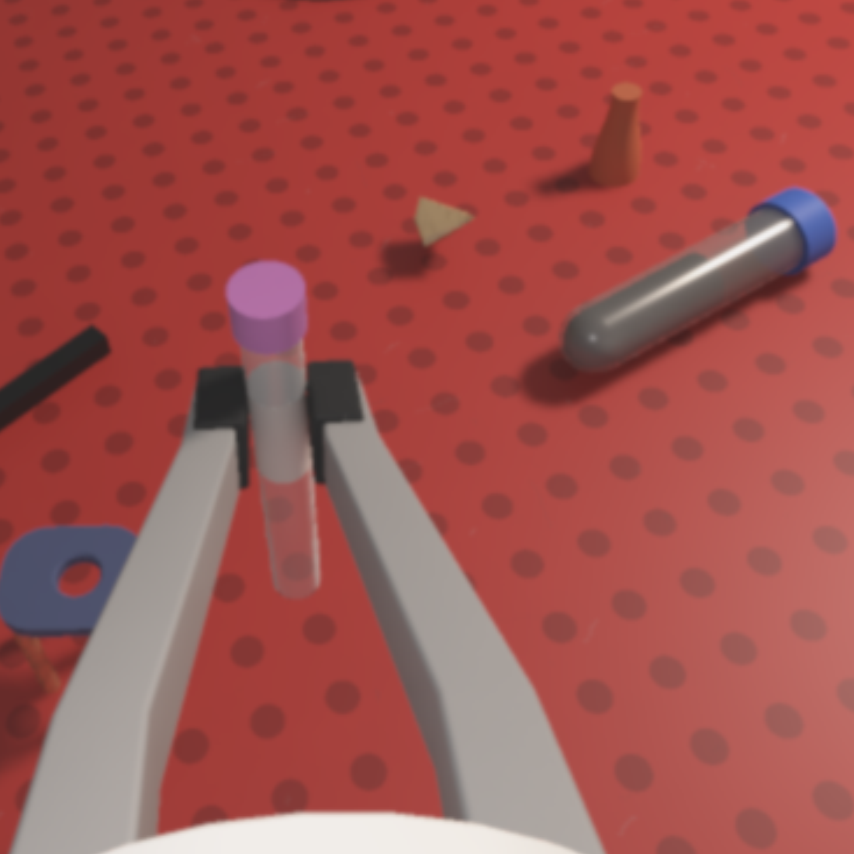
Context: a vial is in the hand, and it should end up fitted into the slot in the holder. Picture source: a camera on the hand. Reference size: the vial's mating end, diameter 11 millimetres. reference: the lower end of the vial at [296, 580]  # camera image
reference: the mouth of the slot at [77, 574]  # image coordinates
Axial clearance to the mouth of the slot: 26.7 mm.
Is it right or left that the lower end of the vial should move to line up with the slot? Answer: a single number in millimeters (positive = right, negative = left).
-51
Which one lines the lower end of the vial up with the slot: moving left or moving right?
Left
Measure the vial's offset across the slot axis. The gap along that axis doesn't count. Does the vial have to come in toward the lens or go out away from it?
out
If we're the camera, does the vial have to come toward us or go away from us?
away from us
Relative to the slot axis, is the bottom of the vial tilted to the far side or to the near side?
Far side
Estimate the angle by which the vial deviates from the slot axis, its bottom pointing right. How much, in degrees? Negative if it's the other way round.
-1
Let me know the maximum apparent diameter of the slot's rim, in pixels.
47
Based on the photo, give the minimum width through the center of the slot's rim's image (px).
37
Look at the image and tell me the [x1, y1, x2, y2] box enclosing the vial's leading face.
[275, 561, 317, 599]
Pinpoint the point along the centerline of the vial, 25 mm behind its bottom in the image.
[290, 523]
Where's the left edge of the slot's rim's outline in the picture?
[55, 581]
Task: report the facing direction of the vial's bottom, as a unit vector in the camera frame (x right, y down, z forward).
[0.06, 0.66, 0.75]
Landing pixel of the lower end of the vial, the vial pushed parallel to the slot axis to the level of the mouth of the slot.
[304, 634]
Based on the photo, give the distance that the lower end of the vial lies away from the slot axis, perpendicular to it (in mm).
64
